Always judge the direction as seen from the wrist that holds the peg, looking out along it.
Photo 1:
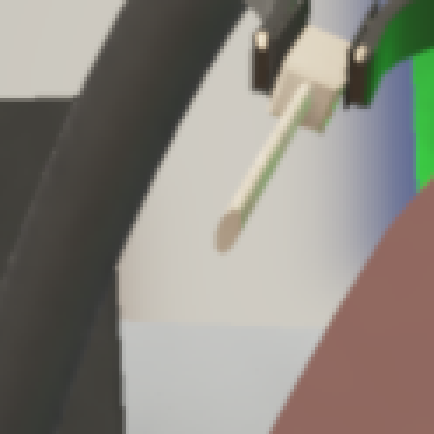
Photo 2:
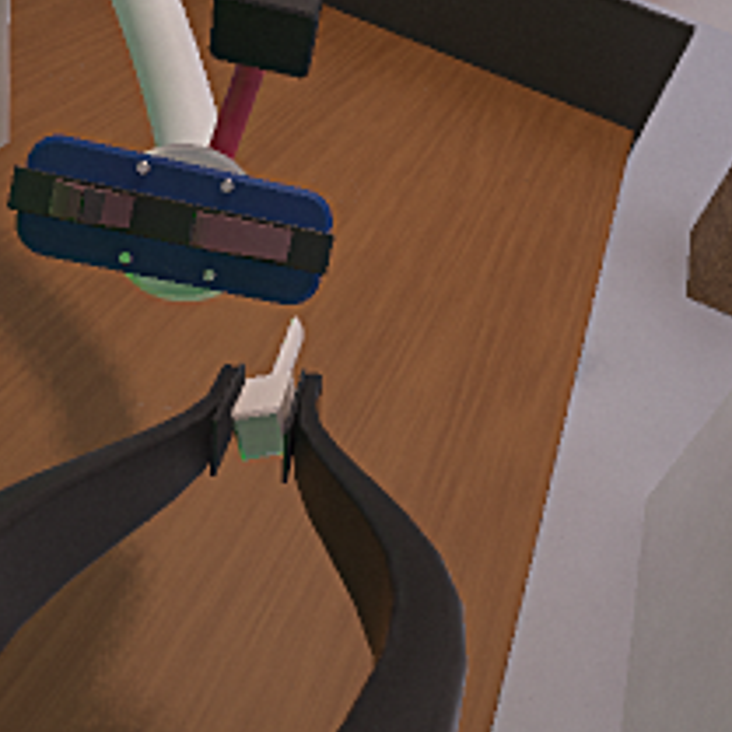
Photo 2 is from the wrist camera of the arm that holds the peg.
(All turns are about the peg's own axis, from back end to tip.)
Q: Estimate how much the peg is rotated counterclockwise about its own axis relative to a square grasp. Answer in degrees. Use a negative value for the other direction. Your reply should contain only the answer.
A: +16.0

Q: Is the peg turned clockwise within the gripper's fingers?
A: no
